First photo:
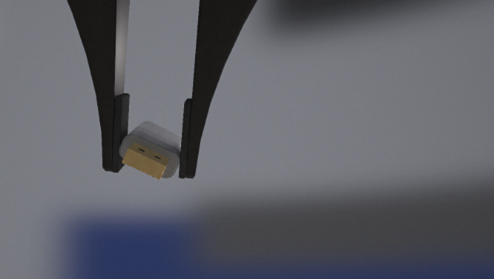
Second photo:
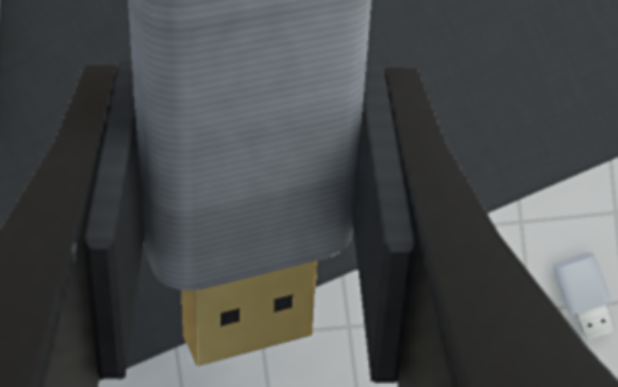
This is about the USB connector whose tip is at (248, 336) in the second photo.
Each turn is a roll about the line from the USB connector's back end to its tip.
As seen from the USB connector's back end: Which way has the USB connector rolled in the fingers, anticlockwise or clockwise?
Anticlockwise
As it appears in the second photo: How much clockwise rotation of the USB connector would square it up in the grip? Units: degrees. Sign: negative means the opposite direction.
20
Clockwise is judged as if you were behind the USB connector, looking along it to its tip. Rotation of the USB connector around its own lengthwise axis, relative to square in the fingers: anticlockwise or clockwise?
Anticlockwise
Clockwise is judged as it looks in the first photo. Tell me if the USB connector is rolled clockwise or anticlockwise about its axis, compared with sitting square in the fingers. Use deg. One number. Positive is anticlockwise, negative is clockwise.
-20
